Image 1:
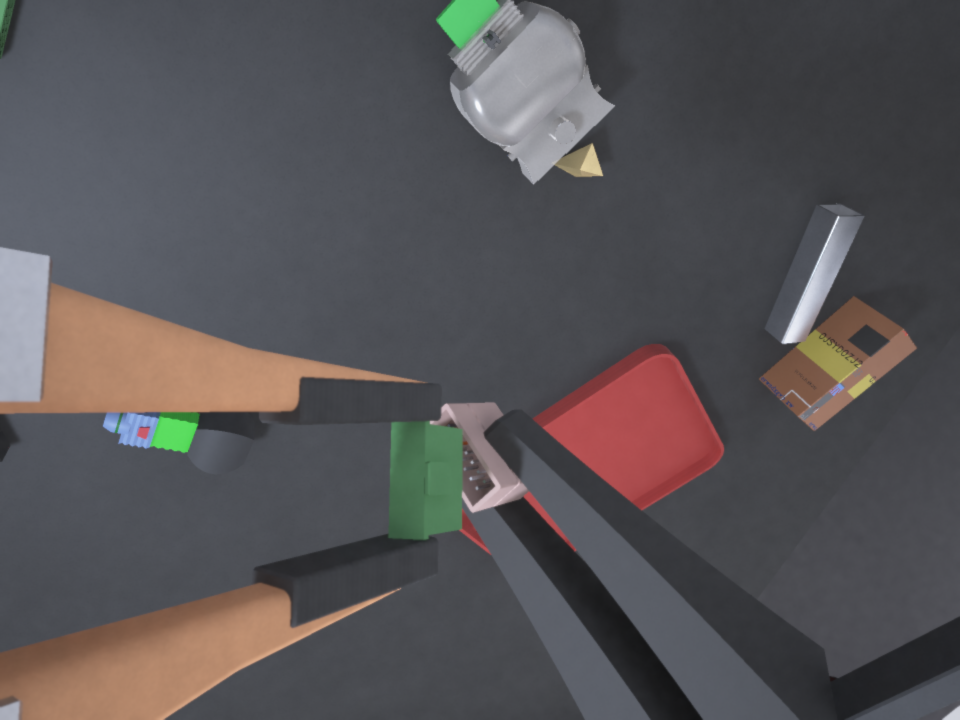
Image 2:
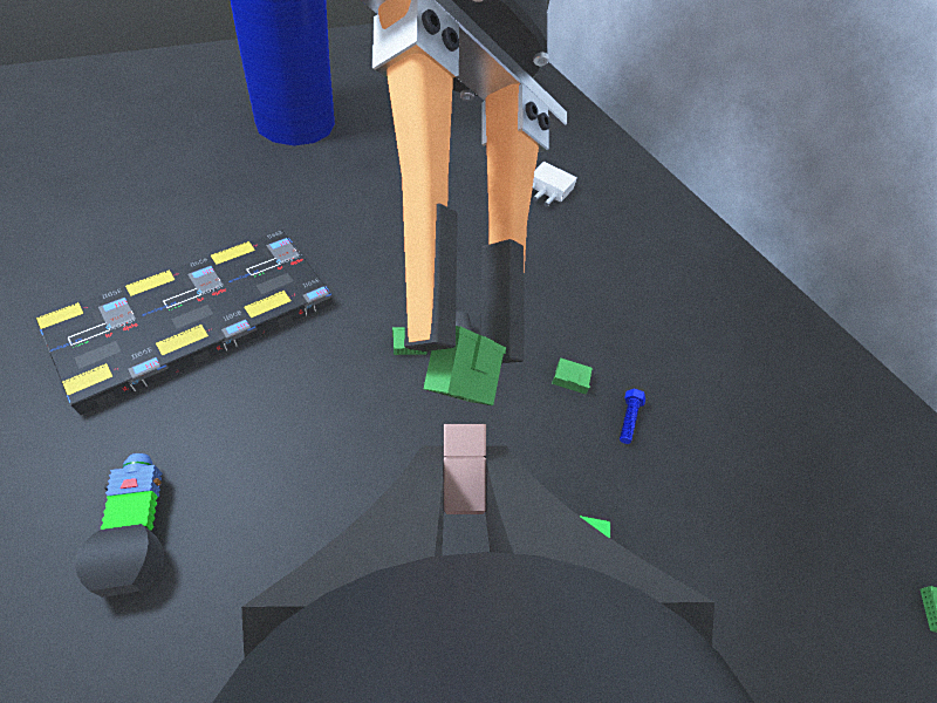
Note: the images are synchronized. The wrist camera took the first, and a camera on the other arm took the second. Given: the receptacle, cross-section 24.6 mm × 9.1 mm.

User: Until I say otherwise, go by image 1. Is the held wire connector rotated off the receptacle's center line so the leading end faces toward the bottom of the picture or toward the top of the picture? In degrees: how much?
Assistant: Down, 5 degrees

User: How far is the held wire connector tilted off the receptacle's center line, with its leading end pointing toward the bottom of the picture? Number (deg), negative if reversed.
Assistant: +5

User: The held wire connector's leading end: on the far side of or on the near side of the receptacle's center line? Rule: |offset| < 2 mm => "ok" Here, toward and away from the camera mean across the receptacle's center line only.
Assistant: ok

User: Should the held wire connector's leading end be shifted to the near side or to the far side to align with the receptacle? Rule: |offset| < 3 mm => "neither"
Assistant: neither

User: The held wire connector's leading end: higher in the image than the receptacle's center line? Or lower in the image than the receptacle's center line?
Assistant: Lower

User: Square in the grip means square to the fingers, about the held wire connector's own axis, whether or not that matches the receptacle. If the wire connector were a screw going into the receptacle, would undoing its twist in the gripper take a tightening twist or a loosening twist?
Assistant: It would take a tightening twist of 4 degrees.

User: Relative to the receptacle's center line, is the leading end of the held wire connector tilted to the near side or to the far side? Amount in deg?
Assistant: Far side, 10 degrees

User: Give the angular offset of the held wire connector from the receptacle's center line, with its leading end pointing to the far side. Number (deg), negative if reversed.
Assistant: +10

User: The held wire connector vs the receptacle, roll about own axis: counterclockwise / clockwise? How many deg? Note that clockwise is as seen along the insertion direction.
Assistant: Clockwise, 35 degrees

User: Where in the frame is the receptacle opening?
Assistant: (459, 456)

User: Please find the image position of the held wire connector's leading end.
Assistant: (447, 478)

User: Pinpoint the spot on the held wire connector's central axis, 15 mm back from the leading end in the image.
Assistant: (415, 478)

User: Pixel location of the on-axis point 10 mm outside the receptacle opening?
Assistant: (434, 460)

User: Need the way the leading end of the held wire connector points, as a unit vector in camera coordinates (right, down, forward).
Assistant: [0.43, 0.18, 0.88]

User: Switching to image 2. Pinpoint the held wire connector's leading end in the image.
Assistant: (459, 398)

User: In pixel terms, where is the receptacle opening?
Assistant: (464, 424)

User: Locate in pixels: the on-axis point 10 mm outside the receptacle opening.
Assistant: (464, 390)

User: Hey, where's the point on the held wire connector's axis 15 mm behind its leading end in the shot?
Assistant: (470, 348)

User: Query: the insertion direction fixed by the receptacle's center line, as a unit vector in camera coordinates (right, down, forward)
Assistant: [0.00, 0.99, -0.13]

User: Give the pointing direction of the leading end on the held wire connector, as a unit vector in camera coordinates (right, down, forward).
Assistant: [-0.20, 0.97, -0.14]

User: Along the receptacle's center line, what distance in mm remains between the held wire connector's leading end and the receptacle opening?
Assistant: 7.5 mm

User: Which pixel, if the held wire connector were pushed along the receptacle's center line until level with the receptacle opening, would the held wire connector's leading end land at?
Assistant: (459, 424)

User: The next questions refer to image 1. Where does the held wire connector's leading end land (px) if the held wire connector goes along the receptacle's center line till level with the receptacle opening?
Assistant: (465, 475)
